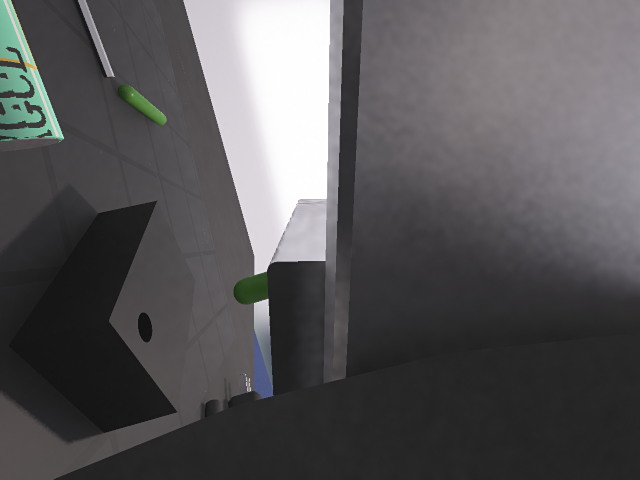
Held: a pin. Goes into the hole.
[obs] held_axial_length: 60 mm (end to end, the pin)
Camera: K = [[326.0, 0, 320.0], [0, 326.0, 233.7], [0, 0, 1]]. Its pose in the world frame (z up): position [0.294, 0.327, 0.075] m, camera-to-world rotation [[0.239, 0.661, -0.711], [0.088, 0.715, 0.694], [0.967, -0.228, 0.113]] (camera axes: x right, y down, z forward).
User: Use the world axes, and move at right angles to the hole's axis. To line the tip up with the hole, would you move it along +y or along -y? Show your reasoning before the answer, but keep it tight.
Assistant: Move down in the image ≈ 3.1 mm, along [0.79, 0.62, 0.00]
Move farther from the camera ≈ -0.2 mm, along [-0.62, 0.79, 0.00]
y: 3.1 × 0.62 + -0.2 × 0.79 = 1.8 mm
=> +y

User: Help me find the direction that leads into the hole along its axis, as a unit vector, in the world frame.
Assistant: [0.00, 0.00, -1.00]

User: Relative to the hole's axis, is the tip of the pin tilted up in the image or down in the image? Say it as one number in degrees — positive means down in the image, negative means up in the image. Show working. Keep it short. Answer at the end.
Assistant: Tip at (234, 295)
10 mm back along its center line: (263, 286)
If it were straight, that would be at (263, 287)
The difference has a component of 1.5 px up in the image
At about 2.97 px/mm, that's 1.5 / 2.97 = 0.5 mm
Its rear end leans asin(0.5 / 10) = 3° that way, so its tip points down in the image
=> 3

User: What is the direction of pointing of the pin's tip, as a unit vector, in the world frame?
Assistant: [0.02, 0.06, -1.00]

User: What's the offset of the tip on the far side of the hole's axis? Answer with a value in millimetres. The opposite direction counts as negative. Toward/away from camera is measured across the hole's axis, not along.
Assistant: 0.2

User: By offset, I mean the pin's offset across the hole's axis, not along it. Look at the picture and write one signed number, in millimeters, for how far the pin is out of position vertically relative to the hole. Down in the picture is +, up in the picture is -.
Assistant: -3.1 mm
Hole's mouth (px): (145, 327)
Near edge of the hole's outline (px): (138, 329)
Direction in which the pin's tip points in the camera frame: [-0.96, 0.28, -0.09]
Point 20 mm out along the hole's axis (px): (207, 311)
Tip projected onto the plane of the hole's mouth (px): (144, 317)
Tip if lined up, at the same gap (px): (236, 304)
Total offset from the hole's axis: 3.1 mm
